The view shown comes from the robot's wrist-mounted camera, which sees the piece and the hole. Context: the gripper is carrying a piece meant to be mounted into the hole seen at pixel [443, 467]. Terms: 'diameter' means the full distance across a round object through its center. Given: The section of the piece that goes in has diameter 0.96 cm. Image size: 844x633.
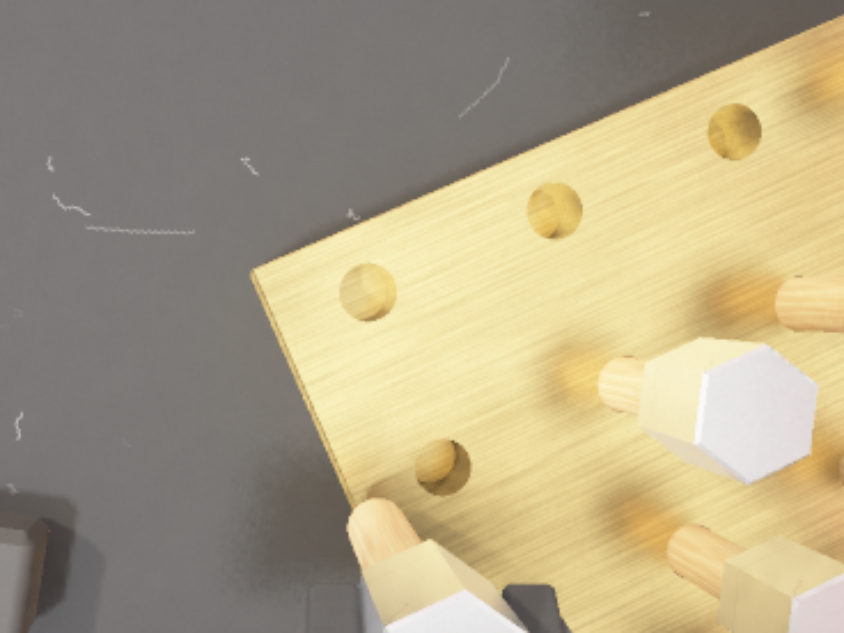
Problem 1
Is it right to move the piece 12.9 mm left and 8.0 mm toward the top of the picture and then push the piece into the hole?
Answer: No. That move goes the wrong way. Swing the piece's back end 3 degrees toward the top of the picture, pivoting on its tip. Shift the piece 12.9 mm right and 8.0 mm toward the top of the picture. Then push it straight in.

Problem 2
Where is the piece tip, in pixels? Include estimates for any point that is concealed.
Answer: (376, 527)

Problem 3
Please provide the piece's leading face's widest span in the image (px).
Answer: 59

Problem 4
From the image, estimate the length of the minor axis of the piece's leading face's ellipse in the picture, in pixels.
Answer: 56

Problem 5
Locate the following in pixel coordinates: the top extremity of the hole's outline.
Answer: (443, 438)

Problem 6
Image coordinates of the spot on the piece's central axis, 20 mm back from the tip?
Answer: (398, 569)

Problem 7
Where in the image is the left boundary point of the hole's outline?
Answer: (414, 468)

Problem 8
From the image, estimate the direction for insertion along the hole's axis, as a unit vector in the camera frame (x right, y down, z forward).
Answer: [-0.10, -0.04, 0.99]

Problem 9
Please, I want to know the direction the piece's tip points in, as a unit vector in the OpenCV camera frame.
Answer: [-0.11, -0.09, 0.99]

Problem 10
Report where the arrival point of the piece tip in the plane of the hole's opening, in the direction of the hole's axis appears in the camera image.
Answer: (369, 515)

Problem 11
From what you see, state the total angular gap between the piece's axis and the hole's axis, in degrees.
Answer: 3
